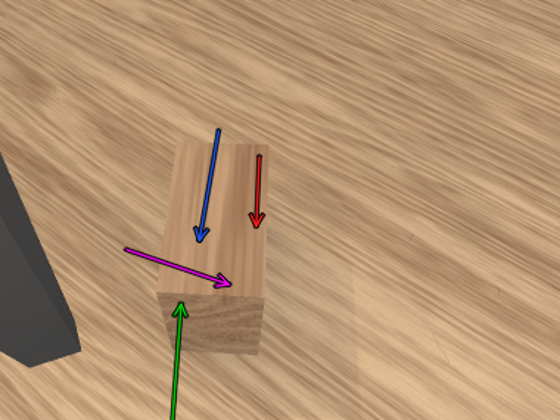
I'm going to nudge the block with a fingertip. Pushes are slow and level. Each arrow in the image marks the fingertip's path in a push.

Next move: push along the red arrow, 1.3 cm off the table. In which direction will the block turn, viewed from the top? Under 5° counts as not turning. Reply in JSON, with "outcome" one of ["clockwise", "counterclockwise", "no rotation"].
{"outcome": "clockwise"}
